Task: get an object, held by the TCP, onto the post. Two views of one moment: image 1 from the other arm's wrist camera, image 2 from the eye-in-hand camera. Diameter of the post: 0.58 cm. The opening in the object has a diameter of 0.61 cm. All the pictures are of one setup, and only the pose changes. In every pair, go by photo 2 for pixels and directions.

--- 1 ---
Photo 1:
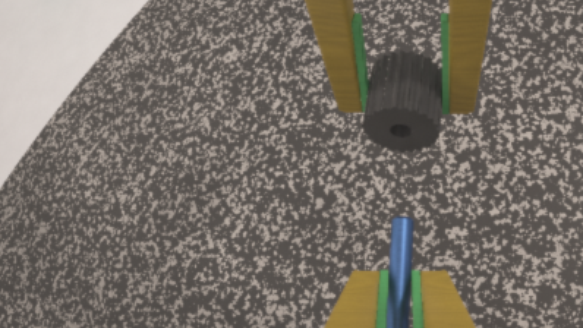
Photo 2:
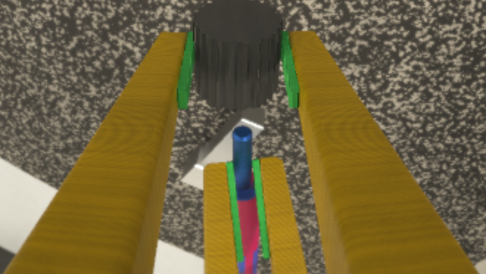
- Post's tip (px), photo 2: (242, 131)
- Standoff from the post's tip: 23.6 mm

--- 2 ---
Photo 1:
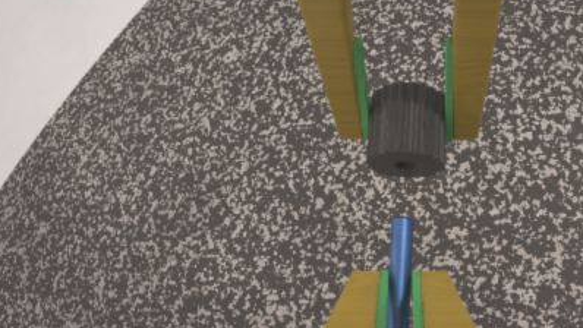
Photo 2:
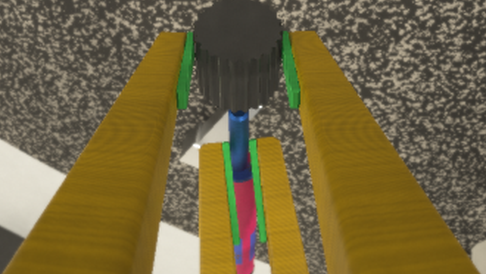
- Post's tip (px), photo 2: (238, 111)
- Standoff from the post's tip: 14.3 mm

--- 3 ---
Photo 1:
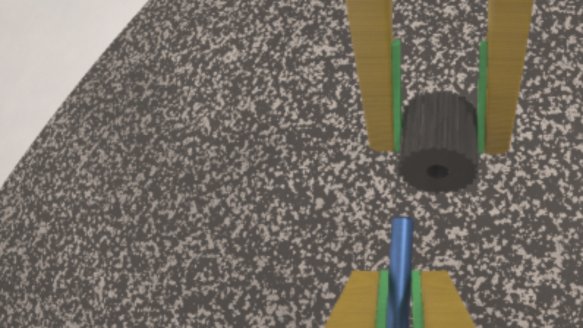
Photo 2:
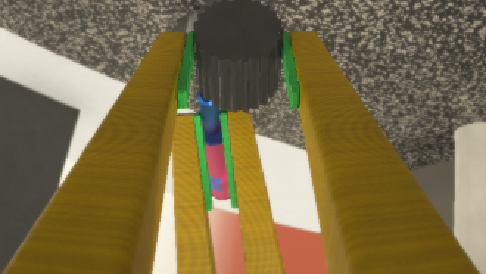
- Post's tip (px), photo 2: (207, 94)
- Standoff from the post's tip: 12.5 mm

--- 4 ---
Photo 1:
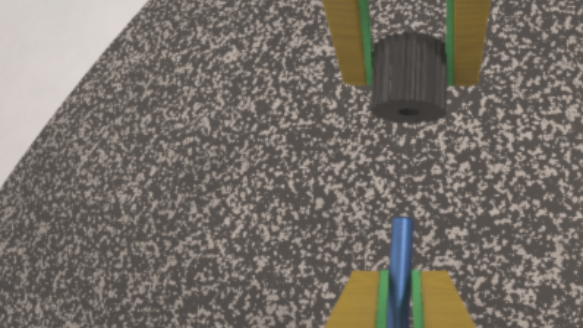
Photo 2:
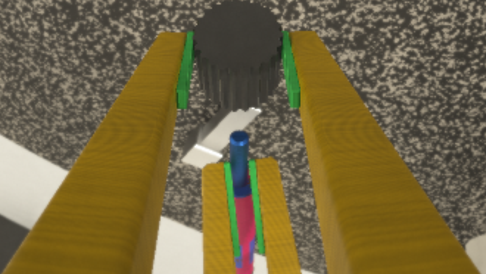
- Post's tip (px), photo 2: (239, 136)
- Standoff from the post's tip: 29.9 mm

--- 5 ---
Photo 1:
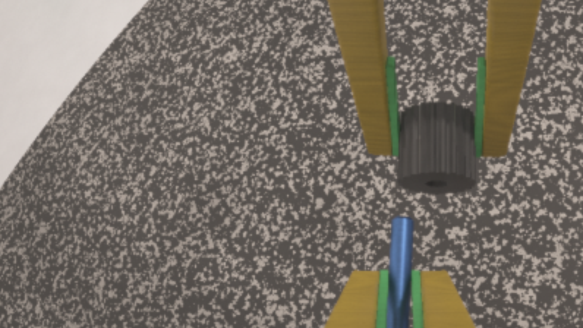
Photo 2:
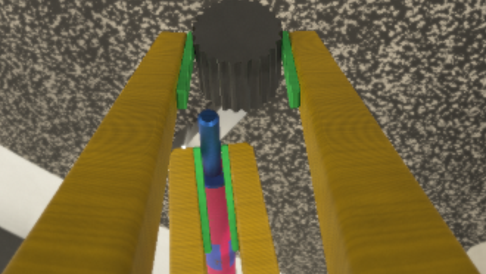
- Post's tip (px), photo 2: (208, 116)
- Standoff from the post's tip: 10.8 mm
